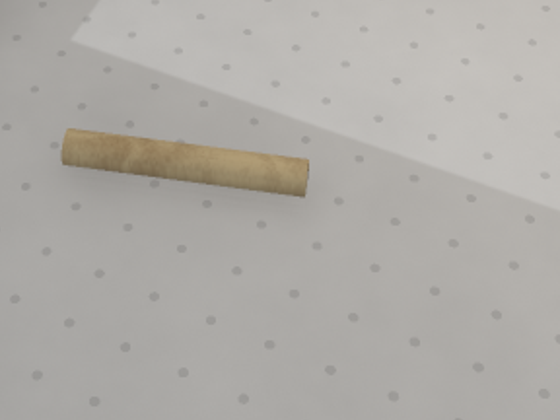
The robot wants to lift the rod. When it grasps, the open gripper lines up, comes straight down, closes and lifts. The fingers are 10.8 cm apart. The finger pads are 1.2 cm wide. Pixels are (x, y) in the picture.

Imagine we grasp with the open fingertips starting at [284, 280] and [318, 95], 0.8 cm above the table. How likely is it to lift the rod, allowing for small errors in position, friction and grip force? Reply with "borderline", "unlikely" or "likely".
likely
